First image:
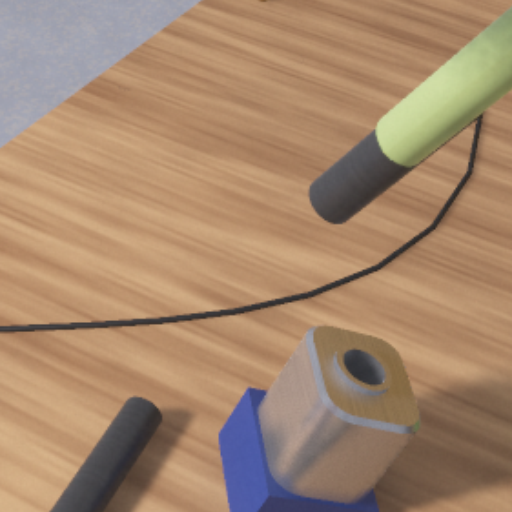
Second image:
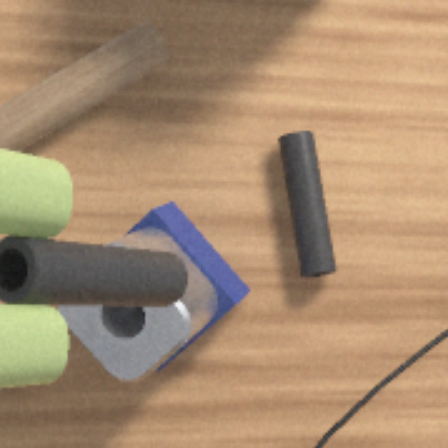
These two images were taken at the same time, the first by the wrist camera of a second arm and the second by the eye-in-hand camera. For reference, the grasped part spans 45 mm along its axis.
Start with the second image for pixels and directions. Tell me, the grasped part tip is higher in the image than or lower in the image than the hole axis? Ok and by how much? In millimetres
Higher, 20 mm
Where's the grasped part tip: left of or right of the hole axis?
Right
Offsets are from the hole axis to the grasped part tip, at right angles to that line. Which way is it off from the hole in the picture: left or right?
Right
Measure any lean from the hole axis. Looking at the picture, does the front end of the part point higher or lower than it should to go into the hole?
lower
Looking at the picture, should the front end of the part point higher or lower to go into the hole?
higher
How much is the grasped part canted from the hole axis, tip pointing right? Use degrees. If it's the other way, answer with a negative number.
17
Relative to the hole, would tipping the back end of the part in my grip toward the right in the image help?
Yes
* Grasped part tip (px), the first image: x=330, y=201
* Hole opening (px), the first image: x=364, y=367
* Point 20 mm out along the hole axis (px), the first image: x=402, y=312
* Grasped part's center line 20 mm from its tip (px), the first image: x=383, y=158
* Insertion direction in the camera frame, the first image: [-0.47, 0.71, 0.52]
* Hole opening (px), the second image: x=123, y=316
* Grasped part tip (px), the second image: x=164, y=279
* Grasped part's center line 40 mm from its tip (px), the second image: x=33, y=271
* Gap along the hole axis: 44 mm
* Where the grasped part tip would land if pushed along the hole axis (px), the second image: x=216, y=246
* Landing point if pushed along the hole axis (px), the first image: x=248, y=333
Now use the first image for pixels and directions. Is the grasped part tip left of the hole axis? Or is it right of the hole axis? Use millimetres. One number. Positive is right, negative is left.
-29
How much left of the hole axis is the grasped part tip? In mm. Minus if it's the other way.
29
